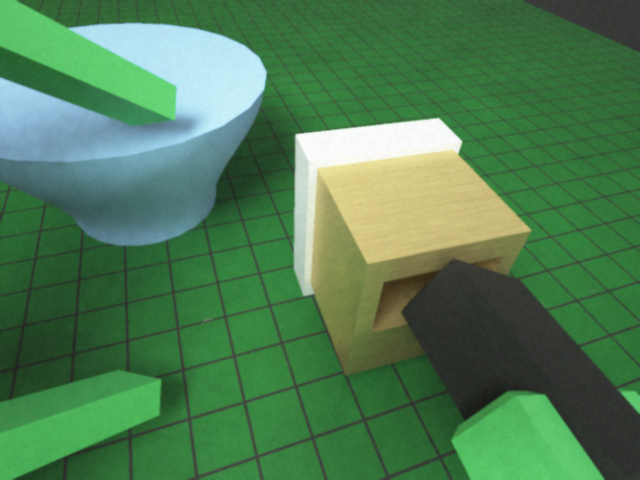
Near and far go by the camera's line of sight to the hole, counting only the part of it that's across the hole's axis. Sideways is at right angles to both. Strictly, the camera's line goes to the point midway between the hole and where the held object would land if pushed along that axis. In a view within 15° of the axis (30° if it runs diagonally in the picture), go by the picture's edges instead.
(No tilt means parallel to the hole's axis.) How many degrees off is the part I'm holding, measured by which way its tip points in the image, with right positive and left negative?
-2°

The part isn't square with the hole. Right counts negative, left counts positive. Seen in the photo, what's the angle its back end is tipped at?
-2°

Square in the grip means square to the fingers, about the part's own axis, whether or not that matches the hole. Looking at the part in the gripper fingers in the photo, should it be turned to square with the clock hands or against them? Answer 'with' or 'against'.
against

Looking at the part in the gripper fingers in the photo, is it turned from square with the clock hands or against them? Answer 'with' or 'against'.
with

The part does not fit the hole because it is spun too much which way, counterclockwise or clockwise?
clockwise

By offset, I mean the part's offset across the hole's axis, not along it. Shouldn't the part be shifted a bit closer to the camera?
Yes

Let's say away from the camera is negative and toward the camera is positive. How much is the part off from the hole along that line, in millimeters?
-4.0 mm

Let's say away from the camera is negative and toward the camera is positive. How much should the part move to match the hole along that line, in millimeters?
+4.0 mm

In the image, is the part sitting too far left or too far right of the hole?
Right

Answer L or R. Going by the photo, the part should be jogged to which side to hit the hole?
L

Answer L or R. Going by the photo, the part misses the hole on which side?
R
